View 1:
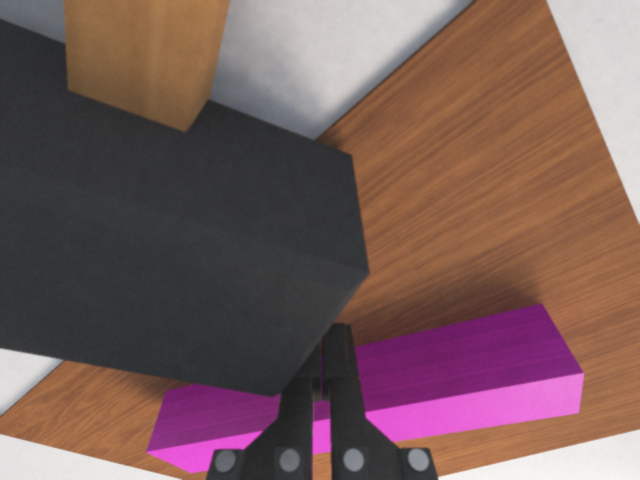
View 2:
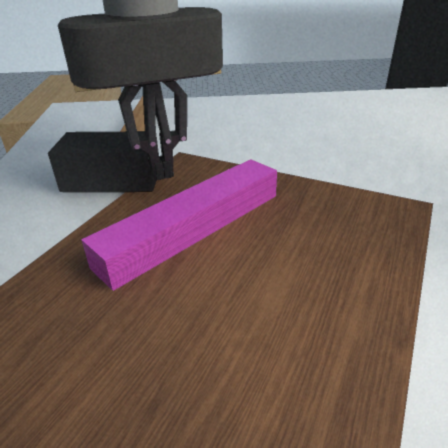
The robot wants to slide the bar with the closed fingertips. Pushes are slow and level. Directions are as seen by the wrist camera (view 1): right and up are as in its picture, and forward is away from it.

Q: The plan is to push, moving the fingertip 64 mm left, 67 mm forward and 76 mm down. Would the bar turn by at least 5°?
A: Yes.
